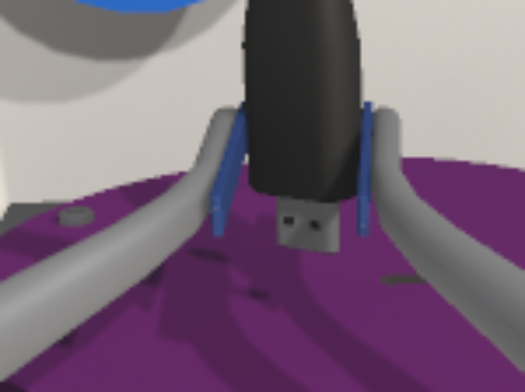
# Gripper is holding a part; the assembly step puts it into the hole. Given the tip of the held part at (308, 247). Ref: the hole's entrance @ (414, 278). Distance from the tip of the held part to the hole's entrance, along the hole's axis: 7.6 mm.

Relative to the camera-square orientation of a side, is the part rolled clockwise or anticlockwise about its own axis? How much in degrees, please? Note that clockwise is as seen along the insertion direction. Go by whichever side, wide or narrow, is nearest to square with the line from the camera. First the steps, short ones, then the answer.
Across its leading end, its midline runs from (280, 242) to (338, 252)
Square to the camera, that would run from (274, 249) to (343, 245)
So it's rolled about 34° clockwise
=> 34° clockwise
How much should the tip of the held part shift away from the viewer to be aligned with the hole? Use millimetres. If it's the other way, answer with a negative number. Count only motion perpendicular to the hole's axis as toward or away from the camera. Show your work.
Leading end at (308, 247), hole at (414, 278)
Gap along the axis ≈ 7.6 mm
Pushed straight in, it lands at (310, 307)
Its miss has a component of 26.5 px toward the viewer
Scale that way ≈ 3.06 px/mm
Offset = 26.5 / 3.06 = 8.7 mm
=> 8.7
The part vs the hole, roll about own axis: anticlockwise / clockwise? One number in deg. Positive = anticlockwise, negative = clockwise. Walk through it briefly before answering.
Across its leading end, its midline runs from (280, 242) to (338, 252)
Matched to the hole, that would run from (274, 249) to (343, 245)
So it's rolled about 37° clockwise
=> -37
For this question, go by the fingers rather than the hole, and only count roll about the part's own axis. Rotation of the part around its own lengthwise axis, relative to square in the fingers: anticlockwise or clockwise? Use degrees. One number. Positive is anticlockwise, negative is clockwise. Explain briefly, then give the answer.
Across its leading end, its midline runs from (280, 242) to (338, 252)
Square in the fingers, that would run from (274, 248) to (343, 246)
So it's rolled about 30° clockwise
=> -30
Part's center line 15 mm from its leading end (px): (304, 123)
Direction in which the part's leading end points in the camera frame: [0.02, 0.98, 0.20]
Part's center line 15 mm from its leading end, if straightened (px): (304, 124)
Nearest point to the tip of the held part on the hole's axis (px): (413, 221)
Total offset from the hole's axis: 15.4 mm
